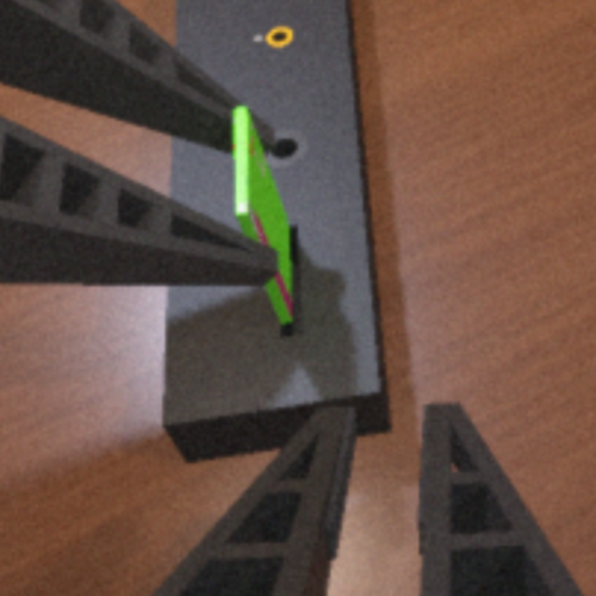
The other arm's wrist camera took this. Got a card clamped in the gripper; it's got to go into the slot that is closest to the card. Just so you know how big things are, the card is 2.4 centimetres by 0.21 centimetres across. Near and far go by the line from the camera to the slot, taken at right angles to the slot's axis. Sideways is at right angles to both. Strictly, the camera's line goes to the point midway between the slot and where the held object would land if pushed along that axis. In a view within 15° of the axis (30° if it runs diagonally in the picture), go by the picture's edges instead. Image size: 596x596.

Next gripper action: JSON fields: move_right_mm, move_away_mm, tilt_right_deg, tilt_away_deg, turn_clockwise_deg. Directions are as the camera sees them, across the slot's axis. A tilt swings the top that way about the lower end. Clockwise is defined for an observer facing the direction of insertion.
{"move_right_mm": 0.3, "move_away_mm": -0.2, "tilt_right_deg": 0, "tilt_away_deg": 0, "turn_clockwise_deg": 0}
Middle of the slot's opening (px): (289, 279)
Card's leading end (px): (284, 270)
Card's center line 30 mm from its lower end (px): (244, 166)
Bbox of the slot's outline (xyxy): [277, 224, 303, 337]
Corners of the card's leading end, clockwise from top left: (277, 222), (288, 221), (292, 322), (281, 323)
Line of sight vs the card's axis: 39°
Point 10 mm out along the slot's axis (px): (277, 247)
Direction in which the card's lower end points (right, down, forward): [0.08, 0.57, 0.82]
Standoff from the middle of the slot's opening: 3 mm
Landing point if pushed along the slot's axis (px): (288, 279)
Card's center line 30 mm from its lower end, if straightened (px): (245, 166)
